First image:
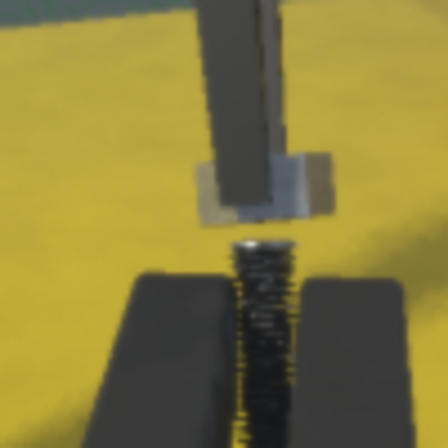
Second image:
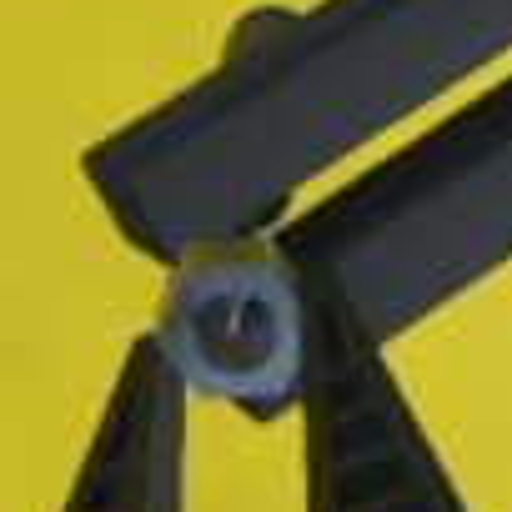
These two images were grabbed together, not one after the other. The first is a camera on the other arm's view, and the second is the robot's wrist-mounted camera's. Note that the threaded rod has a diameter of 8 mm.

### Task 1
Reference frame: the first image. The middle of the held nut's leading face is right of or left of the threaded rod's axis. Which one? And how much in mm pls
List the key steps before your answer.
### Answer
Leading end at (268, 221), threaded rod at (262, 242)
Gap along the axis ≈ 1.7 mm
Pushed straight on, it lands at (269, 238)
Its miss has a component of 7.0 px right
Scale that way ≈ 9.24 px/mm
Offset = 7.0 / 9.24 = 0.8 mm
Final answer: Right, 0.8 mm

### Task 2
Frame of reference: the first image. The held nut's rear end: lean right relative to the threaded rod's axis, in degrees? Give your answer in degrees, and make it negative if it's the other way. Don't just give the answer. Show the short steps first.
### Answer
Leading end at (268, 221)
10 mm back along its center line: (261, 128)
If it were straight, that would be at (265, 129)
The difference has a component of 4.5 px left
At about 9.34 px/mm, that's 4.5 / 9.34 = 0.5 mm
Its rear end leans asin(0.5 / 10) = 3° that way, so its leading end points right
Final answer: -3

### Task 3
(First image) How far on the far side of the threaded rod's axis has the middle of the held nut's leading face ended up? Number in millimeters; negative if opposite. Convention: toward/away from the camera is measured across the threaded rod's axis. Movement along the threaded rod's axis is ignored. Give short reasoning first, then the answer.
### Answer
The first image: leading end at (268, 221), threaded rod at (262, 242)
The second image: leading end at (234, 299), threaded rod at (195, 321)
Let g be the gap along the axis, d the offset away from the first image's camera, and s the offset to the right in the first image
s ≈ 0.8 mm
In the first image it looks 2.2 mm out along the axis: 1.0 g - 0.09 d = 2.2
In the second image it looks -3.0 mm out along the axis: 0.49 g + 0.65 d - 0.59 s = -3.0
Solving: g = 1.7 mm, d = -5.2 mm
Final answer: -5.2

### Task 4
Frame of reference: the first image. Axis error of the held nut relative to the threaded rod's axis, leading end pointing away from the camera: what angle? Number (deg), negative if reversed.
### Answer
6
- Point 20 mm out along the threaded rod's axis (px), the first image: (256, 64)
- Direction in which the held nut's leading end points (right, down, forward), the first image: [0.08, 1.00, -0.02]
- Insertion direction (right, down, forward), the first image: [0.04, 0.99, -0.13]
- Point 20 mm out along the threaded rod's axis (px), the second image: (162, 432)
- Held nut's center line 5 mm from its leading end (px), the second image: (234, 324)
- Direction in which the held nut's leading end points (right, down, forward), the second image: [0.01, -0.27, 0.96]
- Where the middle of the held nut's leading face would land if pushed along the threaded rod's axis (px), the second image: (236, 291)

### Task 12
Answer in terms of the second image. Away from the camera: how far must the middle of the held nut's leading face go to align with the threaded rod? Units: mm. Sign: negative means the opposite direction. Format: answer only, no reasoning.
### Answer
4.3

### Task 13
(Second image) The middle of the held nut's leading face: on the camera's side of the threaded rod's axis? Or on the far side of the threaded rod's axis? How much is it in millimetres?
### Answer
Camera's side, 4.3 mm
